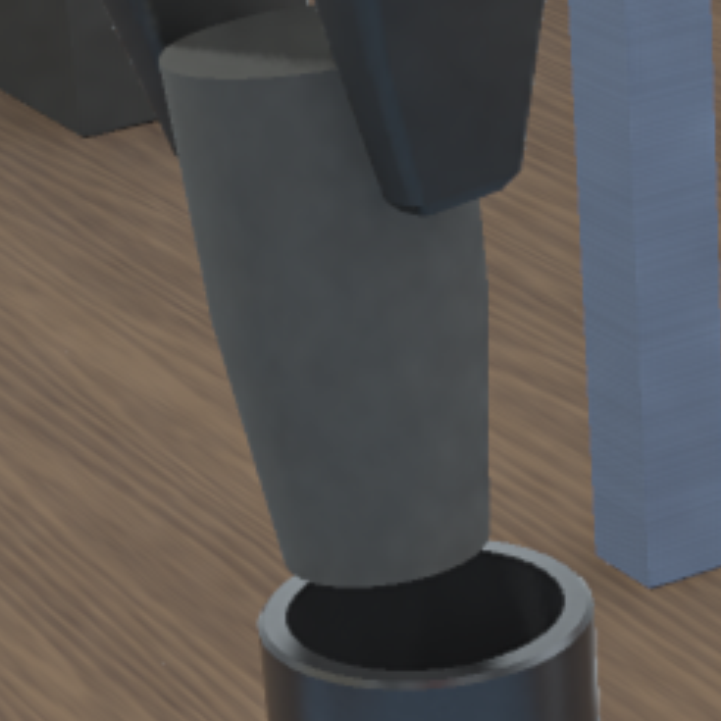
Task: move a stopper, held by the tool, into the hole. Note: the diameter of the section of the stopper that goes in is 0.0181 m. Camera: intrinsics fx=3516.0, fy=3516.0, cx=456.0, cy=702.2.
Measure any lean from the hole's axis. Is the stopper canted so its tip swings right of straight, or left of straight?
Right

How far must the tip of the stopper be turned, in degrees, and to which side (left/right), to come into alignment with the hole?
4 degrees, left

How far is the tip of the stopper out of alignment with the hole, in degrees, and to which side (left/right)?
4 degrees, right

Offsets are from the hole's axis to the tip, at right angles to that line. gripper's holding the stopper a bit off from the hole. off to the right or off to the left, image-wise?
to the left

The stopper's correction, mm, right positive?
2.2 mm

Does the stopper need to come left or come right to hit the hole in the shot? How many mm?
Right, 2.2 mm

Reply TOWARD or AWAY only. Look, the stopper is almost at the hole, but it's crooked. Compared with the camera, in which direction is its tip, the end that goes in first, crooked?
TOWARD

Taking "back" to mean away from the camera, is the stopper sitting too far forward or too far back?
too far back

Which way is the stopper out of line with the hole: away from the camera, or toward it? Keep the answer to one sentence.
It is out of line away from the camera.
